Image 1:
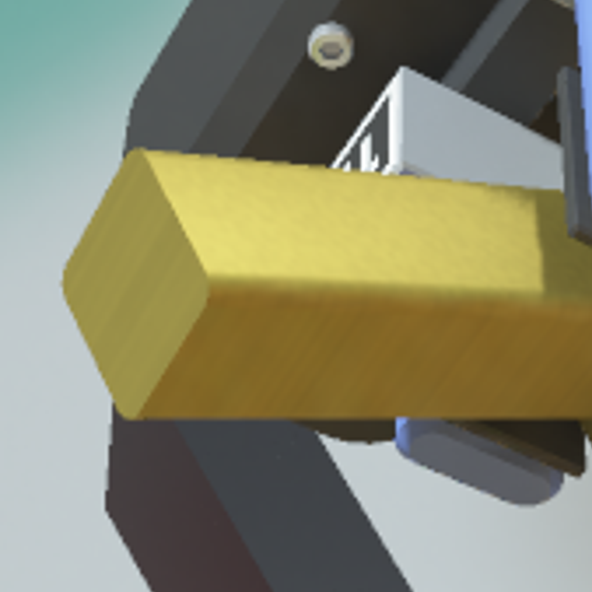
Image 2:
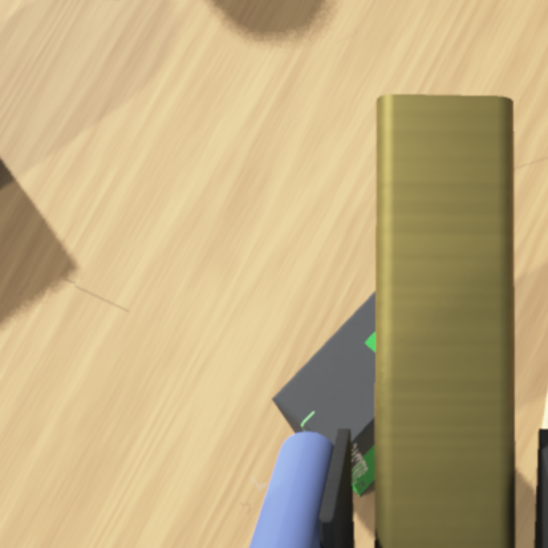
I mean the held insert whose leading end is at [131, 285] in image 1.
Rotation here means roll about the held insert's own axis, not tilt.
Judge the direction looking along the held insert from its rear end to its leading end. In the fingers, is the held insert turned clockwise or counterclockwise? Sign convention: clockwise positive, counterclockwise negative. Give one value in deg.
3
